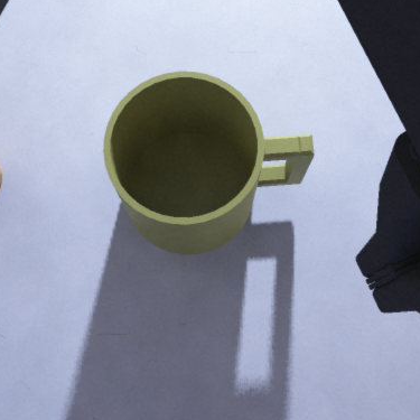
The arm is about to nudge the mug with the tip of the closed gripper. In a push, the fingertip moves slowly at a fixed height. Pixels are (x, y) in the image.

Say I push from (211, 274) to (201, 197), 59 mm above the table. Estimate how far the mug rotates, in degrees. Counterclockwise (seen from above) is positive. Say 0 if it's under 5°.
0
